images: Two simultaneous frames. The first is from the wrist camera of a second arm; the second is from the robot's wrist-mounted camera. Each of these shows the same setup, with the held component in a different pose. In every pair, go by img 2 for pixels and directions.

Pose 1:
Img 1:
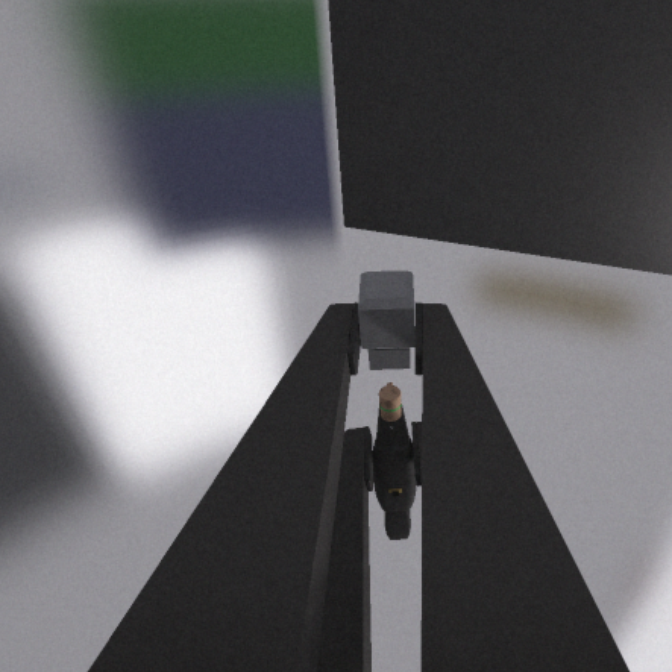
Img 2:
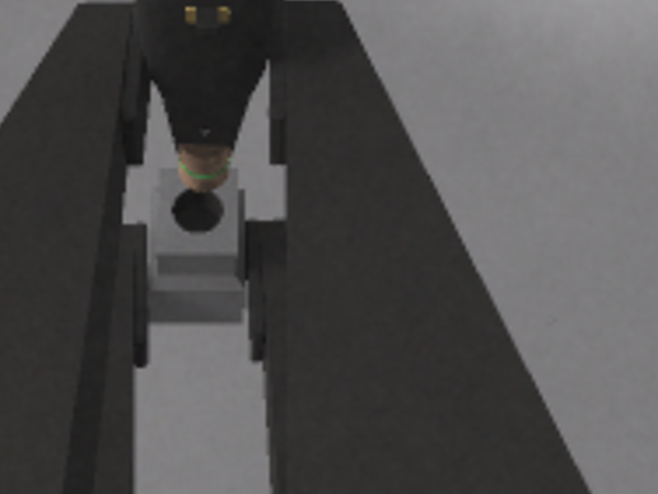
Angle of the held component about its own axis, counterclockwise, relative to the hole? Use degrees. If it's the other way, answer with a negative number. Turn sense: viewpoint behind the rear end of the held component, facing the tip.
-0.6

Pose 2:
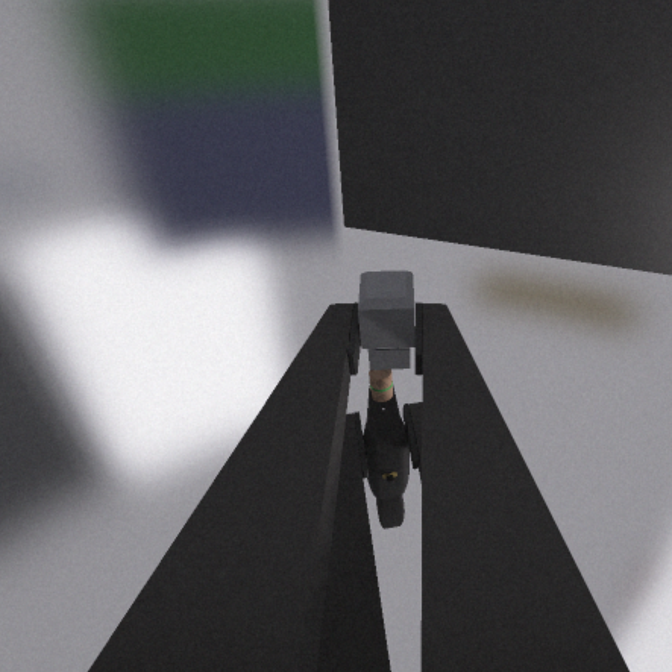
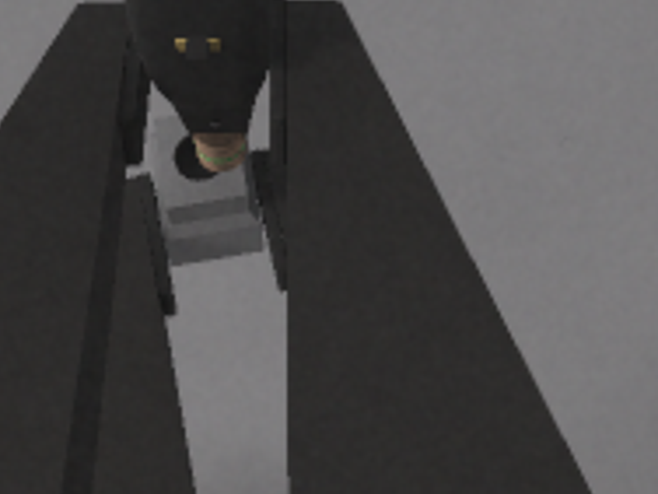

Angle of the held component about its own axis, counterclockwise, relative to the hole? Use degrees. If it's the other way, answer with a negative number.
-9.4

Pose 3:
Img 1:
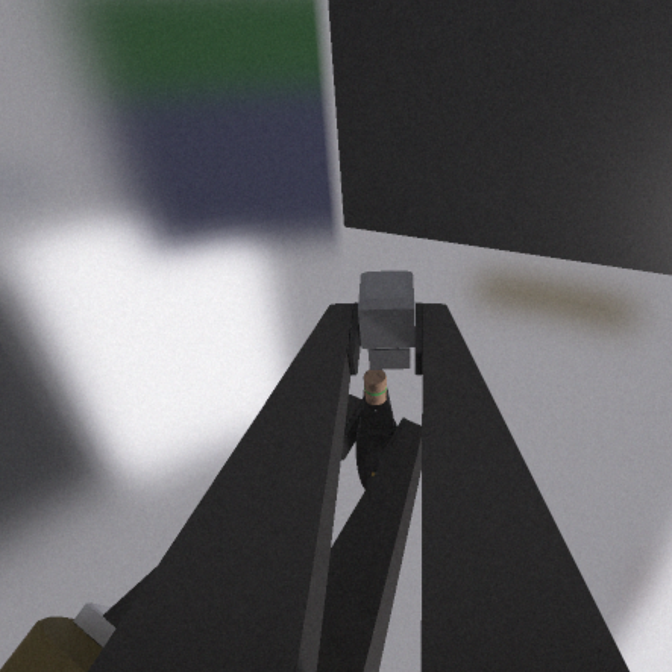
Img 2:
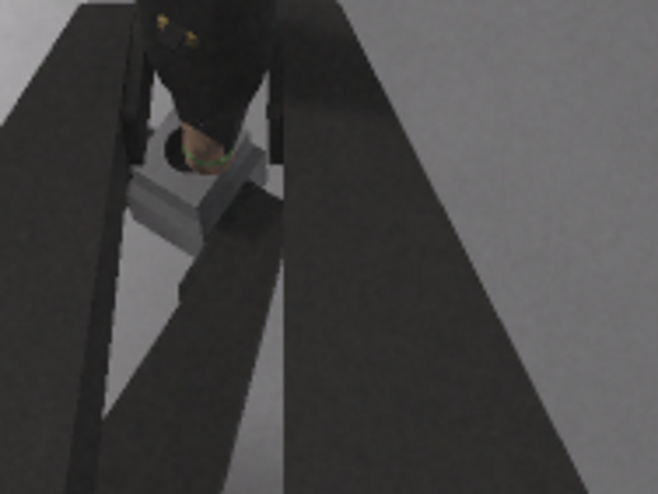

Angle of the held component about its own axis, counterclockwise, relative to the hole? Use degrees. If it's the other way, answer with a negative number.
1.1
